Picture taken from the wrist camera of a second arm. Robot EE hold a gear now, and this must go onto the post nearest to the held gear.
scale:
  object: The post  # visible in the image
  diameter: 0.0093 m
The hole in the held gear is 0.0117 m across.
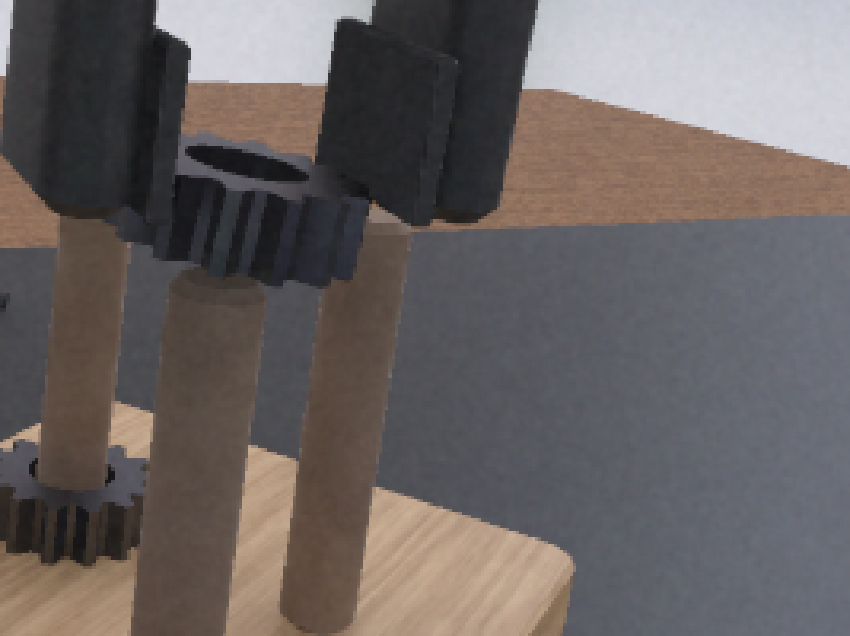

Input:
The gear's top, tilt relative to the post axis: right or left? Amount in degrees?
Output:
6° right
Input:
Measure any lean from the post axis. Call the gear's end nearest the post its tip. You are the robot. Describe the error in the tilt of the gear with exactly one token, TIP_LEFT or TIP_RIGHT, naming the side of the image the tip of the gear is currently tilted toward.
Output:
TIP_LEFT
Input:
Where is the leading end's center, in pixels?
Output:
(228, 242)
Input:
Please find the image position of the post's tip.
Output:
(219, 278)
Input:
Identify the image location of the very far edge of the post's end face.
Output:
(220, 268)
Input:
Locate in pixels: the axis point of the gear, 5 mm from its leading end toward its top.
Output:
(240, 191)
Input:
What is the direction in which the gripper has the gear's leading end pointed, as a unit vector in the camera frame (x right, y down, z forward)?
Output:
[-0.20, 0.95, 0.23]
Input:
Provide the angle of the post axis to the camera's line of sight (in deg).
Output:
74
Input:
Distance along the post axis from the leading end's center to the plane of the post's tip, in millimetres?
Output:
3.0 mm
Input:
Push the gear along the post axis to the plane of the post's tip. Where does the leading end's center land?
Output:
(224, 273)
